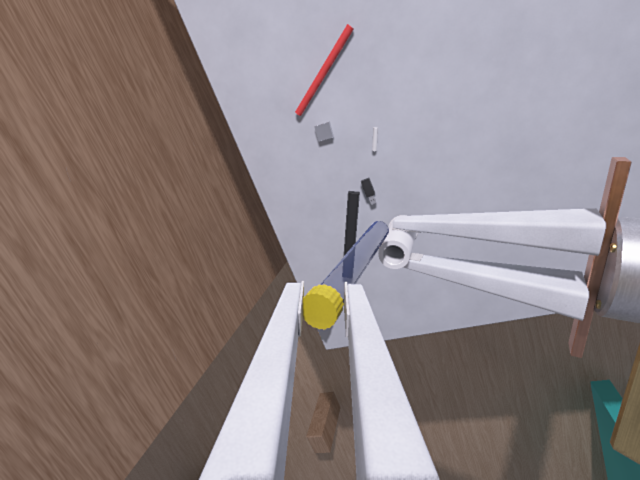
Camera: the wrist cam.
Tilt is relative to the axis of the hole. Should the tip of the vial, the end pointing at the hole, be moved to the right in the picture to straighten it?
No
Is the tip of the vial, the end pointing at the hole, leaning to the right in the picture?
Yes
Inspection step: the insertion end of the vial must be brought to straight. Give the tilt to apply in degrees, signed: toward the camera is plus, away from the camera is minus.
2°
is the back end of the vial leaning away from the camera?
no
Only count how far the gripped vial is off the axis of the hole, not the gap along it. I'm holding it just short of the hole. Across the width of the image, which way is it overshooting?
To the left.
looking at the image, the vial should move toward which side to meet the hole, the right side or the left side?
the right side
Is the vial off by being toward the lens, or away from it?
Toward the lens, 14.7 mm.
